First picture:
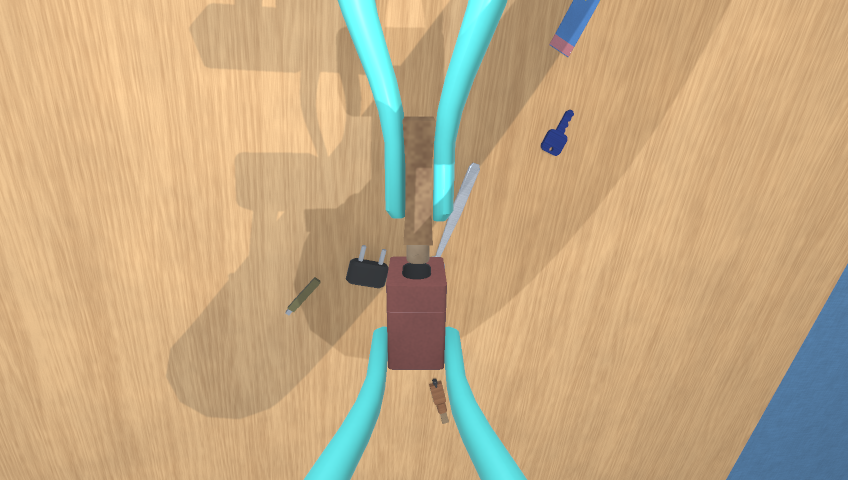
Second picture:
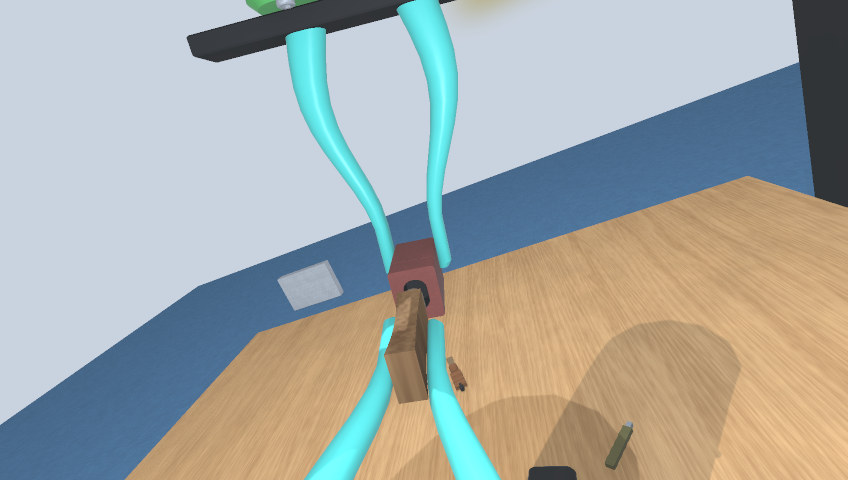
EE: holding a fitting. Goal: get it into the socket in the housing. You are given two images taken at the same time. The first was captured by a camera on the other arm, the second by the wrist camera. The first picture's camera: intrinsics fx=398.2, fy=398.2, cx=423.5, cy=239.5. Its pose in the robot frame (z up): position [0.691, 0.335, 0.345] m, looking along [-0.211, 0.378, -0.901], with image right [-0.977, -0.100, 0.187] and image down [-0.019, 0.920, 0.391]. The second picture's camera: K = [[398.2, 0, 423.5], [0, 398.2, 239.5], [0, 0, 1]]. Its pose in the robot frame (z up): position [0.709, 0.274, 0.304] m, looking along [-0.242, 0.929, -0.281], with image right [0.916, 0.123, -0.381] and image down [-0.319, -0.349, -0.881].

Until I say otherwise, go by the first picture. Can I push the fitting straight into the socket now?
Yes. It's lined up and straight, so guide it straight in.

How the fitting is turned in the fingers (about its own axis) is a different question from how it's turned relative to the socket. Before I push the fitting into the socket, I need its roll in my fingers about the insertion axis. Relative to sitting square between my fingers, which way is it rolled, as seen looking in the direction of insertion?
Counterclockwise

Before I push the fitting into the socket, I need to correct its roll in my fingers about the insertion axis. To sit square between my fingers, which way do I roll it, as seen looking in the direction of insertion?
Clockwise
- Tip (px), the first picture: (417, 257)
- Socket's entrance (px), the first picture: (416, 270)
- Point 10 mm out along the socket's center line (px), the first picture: (416, 233)
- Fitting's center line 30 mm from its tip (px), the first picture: (418, 134)
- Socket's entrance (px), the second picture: (416, 295)
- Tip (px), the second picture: (414, 300)
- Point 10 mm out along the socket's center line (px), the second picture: (414, 312)
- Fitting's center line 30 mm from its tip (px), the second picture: (407, 367)
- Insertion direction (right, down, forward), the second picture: [0.03, -0.36, 0.93]
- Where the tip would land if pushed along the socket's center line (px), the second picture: (415, 294)
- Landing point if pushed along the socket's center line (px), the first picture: (417, 270)
